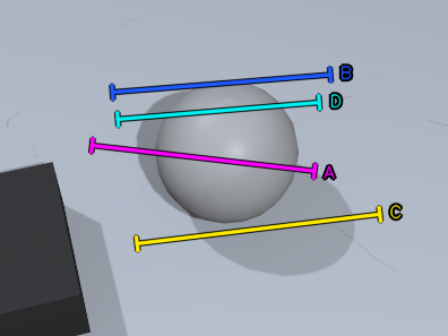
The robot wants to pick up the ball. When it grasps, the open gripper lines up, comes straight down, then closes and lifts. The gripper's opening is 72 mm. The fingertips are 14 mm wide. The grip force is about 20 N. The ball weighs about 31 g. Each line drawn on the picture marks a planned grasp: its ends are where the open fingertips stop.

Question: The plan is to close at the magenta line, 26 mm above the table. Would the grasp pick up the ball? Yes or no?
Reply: Yes
